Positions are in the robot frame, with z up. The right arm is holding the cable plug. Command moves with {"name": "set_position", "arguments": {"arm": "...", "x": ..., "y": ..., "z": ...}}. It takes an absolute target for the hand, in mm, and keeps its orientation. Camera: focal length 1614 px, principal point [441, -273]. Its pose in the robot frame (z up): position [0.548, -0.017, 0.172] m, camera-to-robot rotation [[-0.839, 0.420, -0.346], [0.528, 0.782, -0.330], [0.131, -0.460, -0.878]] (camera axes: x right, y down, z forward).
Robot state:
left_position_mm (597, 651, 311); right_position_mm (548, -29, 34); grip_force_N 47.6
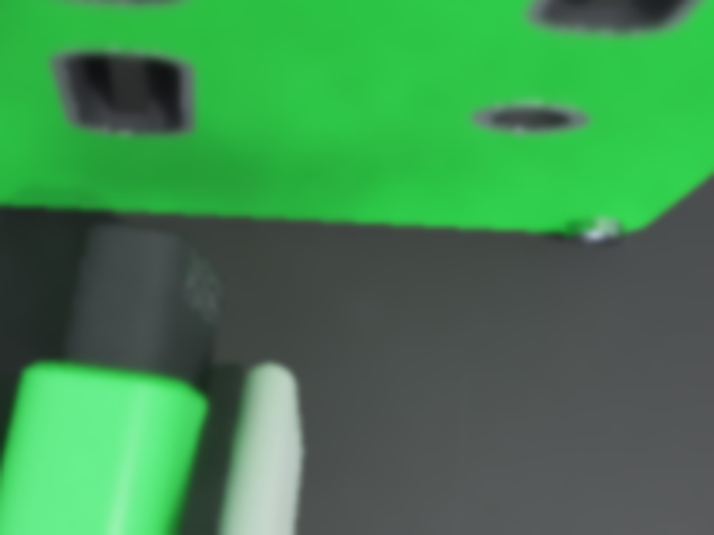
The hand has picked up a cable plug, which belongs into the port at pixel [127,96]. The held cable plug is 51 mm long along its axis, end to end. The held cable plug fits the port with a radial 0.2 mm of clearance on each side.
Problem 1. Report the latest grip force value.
47.6 N
